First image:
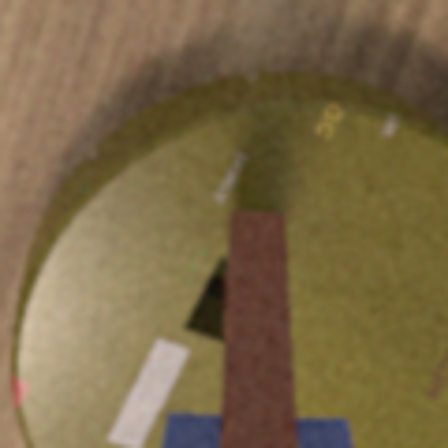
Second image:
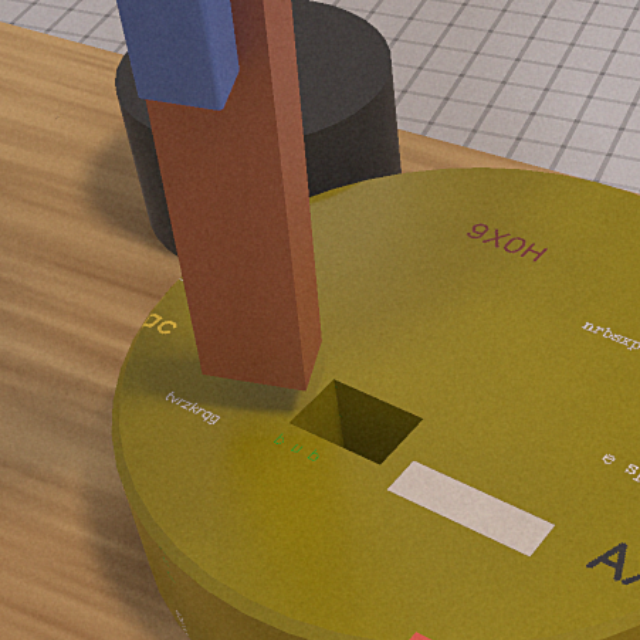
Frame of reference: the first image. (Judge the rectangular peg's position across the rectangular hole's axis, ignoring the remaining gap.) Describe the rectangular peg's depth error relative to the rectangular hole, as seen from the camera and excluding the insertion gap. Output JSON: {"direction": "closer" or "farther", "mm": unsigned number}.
{"direction": "closer", "mm": 12}

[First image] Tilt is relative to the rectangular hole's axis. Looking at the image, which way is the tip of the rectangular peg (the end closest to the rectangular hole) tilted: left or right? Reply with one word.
right

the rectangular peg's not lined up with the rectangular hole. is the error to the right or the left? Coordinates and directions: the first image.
to the right

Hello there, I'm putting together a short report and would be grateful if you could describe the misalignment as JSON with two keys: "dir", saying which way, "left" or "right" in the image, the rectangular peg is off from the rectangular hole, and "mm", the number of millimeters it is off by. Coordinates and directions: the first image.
{"dir": "right", "mm": 8}

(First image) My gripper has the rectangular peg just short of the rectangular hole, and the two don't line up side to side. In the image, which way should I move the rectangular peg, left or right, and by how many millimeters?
Left, 8 mm

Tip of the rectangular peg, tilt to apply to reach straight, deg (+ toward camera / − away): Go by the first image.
-3°

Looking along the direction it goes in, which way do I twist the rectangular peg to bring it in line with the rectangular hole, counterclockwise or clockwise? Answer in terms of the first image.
Twist it 23° clockwise.

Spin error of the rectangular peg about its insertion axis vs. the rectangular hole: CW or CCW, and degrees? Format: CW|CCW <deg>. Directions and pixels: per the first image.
CCW 23

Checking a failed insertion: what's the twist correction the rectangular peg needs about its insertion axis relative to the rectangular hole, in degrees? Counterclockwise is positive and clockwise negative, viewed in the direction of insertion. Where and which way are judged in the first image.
-23°
